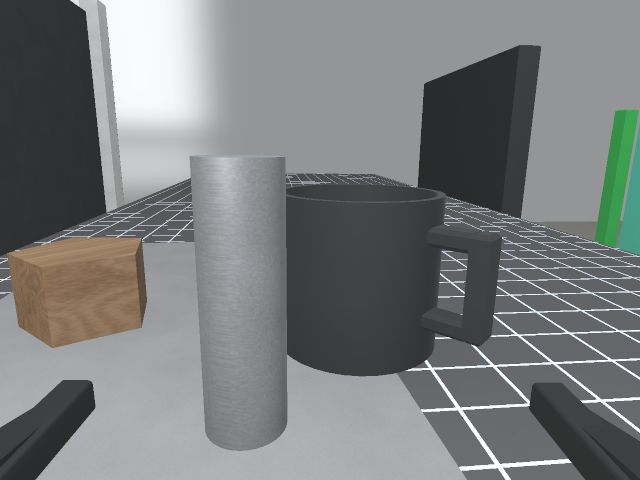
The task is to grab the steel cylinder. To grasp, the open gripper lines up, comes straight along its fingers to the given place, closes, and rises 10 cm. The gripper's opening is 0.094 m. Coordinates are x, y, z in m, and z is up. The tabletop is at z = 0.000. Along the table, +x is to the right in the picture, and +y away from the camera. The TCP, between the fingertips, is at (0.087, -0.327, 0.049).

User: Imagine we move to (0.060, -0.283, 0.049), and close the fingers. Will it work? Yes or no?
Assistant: No
